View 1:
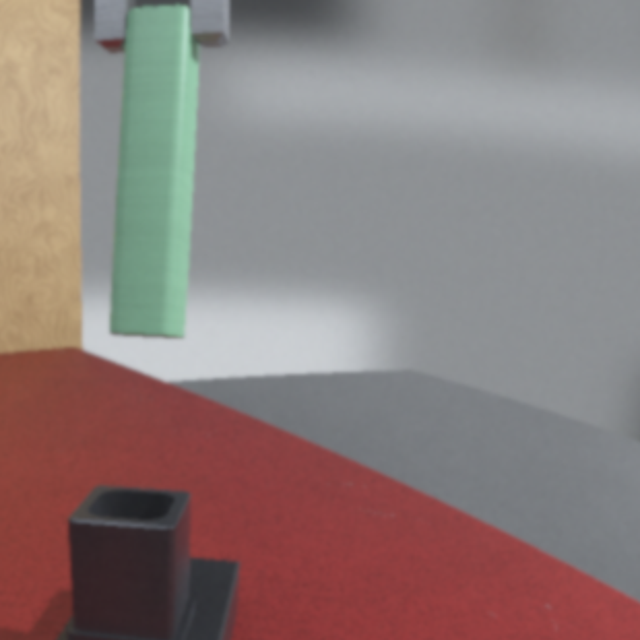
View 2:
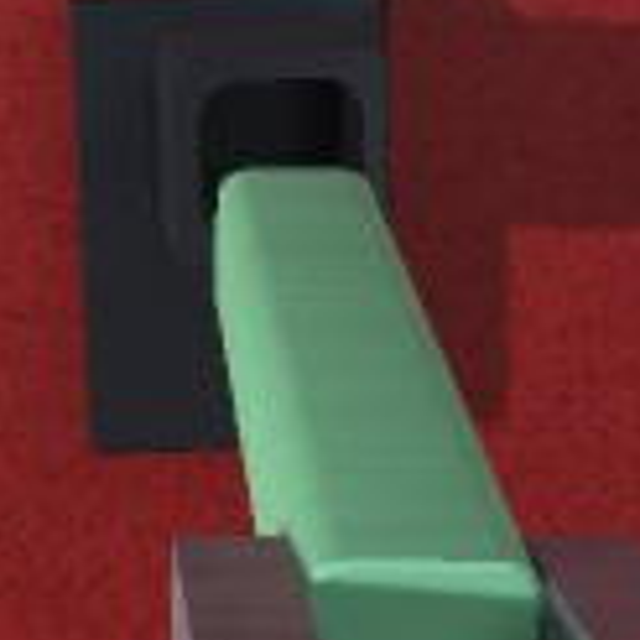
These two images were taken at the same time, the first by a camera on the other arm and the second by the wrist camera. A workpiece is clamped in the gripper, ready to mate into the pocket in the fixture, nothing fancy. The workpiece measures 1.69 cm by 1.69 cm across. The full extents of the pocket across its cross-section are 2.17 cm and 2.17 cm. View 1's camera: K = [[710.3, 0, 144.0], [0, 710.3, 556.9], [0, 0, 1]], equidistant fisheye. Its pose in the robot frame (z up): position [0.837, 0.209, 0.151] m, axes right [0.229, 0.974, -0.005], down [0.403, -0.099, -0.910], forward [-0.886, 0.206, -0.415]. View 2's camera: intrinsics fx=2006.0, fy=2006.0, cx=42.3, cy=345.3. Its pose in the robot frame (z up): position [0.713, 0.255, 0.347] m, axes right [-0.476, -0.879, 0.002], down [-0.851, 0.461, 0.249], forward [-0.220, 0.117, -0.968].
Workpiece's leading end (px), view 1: (147, 336)
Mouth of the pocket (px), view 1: (132, 504)
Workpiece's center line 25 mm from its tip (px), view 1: (152, 240)
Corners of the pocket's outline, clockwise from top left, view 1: (104, 488), (178, 493), (163, 521), (82, 515)
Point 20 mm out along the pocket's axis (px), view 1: (131, 432)
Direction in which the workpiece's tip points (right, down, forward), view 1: [-0.05, 0.96, 0.29]
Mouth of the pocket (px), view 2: (281, 161)
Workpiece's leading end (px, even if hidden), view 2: (292, 241)
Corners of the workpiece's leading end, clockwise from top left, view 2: (223, 172), (368, 173), (360, 308), (218, 308)
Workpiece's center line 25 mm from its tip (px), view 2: (317, 327)
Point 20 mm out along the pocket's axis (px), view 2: (300, 187)
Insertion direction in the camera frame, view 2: [0.00, -0.25, 0.97]
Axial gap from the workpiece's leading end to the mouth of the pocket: 45.3 mm
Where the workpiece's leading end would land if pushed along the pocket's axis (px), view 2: (250, 173)
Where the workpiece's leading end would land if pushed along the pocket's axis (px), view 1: (148, 503)

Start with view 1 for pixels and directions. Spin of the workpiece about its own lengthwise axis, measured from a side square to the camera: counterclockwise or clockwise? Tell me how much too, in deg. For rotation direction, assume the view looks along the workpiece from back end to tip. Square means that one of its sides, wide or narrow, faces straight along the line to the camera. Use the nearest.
15° clockwise

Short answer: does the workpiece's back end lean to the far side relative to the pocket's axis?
Yes

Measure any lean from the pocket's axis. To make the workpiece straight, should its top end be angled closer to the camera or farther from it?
It should be angled closer to the camera.

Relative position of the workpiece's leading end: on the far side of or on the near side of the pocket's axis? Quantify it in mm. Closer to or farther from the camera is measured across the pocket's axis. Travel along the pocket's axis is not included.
0.5 mm to the far side

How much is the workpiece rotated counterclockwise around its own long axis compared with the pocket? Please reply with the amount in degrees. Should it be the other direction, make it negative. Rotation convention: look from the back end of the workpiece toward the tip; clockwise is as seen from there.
-3

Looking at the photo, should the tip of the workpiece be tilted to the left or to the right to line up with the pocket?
To the right.

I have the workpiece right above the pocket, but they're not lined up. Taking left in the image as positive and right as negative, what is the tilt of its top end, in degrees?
-3°

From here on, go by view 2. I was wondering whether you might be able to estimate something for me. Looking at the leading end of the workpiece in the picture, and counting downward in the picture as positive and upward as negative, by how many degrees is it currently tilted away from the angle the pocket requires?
-8°

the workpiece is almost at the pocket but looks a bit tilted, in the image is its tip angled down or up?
its tip is angled up.

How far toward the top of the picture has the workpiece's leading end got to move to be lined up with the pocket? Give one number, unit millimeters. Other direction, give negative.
1.6

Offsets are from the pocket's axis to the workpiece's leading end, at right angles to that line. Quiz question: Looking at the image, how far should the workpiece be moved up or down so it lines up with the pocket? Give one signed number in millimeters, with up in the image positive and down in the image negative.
+1.6 mm
